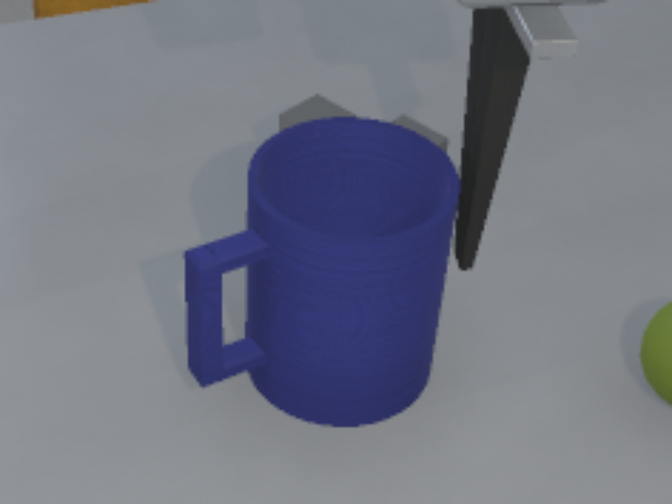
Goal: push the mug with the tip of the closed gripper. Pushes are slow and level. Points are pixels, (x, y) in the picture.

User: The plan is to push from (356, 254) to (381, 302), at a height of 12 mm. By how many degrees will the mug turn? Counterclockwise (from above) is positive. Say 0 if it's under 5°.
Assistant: -25
